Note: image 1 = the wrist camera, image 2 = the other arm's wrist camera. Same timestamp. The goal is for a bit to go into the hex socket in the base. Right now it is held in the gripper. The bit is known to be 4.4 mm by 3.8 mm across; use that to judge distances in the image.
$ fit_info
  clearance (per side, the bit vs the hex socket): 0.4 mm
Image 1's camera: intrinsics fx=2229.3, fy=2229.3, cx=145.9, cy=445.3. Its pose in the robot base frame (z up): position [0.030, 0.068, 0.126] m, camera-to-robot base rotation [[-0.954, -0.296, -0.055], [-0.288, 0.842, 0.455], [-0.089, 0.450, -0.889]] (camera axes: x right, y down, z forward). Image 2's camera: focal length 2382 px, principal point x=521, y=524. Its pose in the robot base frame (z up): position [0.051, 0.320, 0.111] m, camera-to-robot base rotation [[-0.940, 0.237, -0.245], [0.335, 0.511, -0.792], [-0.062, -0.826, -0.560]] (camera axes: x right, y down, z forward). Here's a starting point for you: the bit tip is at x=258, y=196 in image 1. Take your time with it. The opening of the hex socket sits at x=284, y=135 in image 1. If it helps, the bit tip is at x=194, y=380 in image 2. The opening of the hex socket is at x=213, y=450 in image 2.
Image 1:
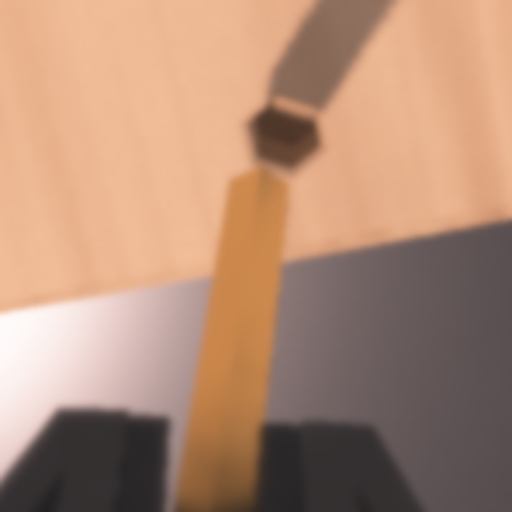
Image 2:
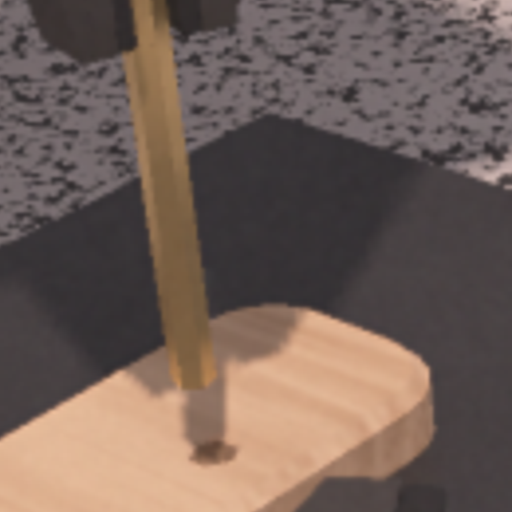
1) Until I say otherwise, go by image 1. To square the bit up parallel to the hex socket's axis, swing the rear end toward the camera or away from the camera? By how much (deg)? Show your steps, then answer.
Tip at x=258, y=196
30 mm back along its center line: x=225, y=435
If it were straight, that would be at x=232, y=402
The difference has a component of 34.0 px away from the camera
At about 17.51 px/mm, that's 34.0 / 17.51 = 1.9 mm
Its rear end leans asin(1.9 / 30) = 4° that way, so its tip points toward the camera
Answer: 4 deg toward
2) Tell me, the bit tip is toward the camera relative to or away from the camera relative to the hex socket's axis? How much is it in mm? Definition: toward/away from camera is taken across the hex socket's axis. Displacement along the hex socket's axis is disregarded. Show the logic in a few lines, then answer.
Image 1: tip at x=258, y=196, hex socket at x=284, y=135
Image 2: tip at x=194, y=380, hex socket at x=213, y=450
Let g be the gap along the axis, d the offset away from image 1's camera, and s the offset to the right in image 1
s ≈ -1.2 mm
In image 1 it looks 3.9 mm out along the axis: 0.32 g + 0.95 d + 0.01 s = 3.9
In image 2 it looks 7.1 mm out along the axis: 0.85 g - 0.49 d + 0.18 s = 7.1
Solving: g = 9.2 mm, d = 1.0 mm
Answer: 1.0 mm away
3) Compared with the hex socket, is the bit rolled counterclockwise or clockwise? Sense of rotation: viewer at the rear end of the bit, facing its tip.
clockwise
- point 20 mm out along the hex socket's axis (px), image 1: x=272, y=247
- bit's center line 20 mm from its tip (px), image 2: x=168, y=201
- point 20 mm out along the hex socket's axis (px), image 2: x=184, y=275
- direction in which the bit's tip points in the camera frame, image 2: [0.03, 0.79, 0.61]
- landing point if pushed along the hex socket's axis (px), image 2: x=206, y=459
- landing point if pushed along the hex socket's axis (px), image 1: x=264, y=148
